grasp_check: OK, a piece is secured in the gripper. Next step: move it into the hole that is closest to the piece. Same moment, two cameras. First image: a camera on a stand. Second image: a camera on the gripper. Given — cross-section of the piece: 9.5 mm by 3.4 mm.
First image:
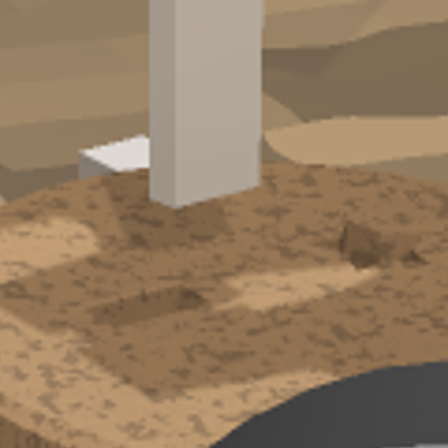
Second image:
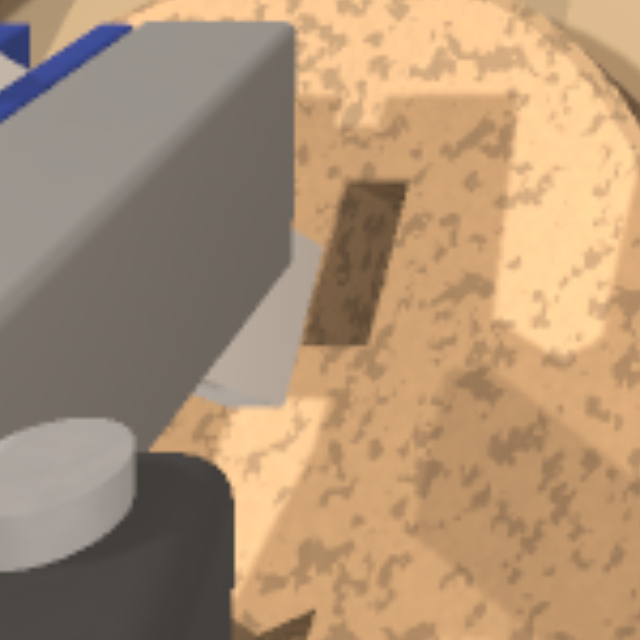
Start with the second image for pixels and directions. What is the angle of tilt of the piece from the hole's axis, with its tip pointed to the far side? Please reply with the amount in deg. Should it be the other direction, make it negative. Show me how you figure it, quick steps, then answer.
Tip at (278, 325)
10 mm back along its center line: (221, 299)
If it were straight, that would be at (205, 299)
The difference has a component of 13.0 px to the near side
At about 14.24 px/mm, that's 13.0 / 14.24 = 0.9 mm
Its rear end leans asin(0.9 / 10) = 5° that way, so its tip points to the far side
=> 5

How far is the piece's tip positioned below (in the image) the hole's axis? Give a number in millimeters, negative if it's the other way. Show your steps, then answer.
Tip at (278, 325), hole at (355, 260)
Gap along the axis ≈ 9.0 mm
Pushed straight in, it lands at (335, 346)
Its miss has a component of 87.4 px toward the bottom of the picture
Scale that way ≈ 16.75 px/mm
Offset = 87.4 / 16.75 = 5.2 mm
=> 5.2

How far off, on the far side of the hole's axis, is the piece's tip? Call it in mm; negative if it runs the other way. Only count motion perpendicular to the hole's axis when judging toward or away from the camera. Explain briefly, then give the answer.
The second image: tip at (278, 325), hole at (355, 260)
The first image: tip at (204, 192), hole at (148, 303)
Let g be the gap along the axis, d the offset away from the second image's camera, and s the offset downward in the second image
s ≈ 5.2 mm
In the second image it looks 2.4 mm out along the axis: 0.45 g + 0.89 d - 0.03 s = 2.4
In the first image it looks 9.7 mm out along the axis: 0.92 g - 0.37 d + 0.15 s = 9.7
Solving: g = 9.0 mm, d = -1.7 mm
=> -1.7

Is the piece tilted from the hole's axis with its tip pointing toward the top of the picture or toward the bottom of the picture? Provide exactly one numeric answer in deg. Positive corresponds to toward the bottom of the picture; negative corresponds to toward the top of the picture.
2
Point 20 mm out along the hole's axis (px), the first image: (163, 81)
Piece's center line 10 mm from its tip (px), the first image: (205, 77)
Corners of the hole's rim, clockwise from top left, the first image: (81, 306), (180, 281), (214, 300), (114, 326)
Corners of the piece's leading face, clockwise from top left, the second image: (272, 246), (323, 247), (283, 407), (230, 407)
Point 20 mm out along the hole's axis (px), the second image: (225, 199)
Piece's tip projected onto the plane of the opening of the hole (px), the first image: (197, 290)

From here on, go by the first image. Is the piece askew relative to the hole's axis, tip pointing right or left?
Right

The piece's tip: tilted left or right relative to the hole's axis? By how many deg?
Right, 4°
